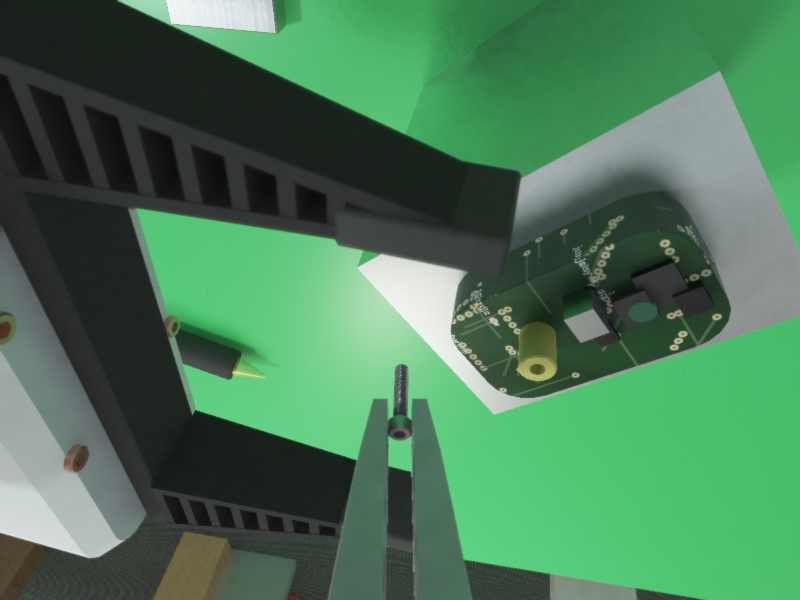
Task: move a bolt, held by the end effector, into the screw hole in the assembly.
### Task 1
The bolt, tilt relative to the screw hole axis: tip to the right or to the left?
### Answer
left
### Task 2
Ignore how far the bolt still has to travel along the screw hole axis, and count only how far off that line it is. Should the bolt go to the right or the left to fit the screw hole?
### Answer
It should go to the right.
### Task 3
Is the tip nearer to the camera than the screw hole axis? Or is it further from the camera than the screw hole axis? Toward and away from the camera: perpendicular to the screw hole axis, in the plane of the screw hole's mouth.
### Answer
nearer
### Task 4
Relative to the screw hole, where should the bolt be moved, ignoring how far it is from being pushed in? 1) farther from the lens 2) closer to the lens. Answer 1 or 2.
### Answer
1
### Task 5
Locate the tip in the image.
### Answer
(401, 368)
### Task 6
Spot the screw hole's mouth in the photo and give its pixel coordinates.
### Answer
(537, 369)
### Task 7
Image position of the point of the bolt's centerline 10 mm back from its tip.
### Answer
(400, 405)
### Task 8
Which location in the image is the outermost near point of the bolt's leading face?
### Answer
(401, 363)
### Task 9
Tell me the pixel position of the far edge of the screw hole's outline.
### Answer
(536, 374)
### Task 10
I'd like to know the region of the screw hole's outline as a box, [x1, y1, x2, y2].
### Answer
[529, 363, 545, 374]
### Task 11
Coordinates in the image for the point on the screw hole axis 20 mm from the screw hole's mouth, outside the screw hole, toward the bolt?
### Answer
(537, 445)
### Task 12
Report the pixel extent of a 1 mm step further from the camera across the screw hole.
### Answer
3.1
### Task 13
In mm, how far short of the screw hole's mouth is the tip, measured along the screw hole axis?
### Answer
7 mm
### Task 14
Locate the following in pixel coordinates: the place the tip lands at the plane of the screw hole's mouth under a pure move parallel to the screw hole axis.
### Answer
(407, 343)
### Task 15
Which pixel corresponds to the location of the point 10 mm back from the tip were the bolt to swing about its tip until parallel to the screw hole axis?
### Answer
(393, 404)
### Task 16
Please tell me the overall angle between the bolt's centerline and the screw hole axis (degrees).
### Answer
8
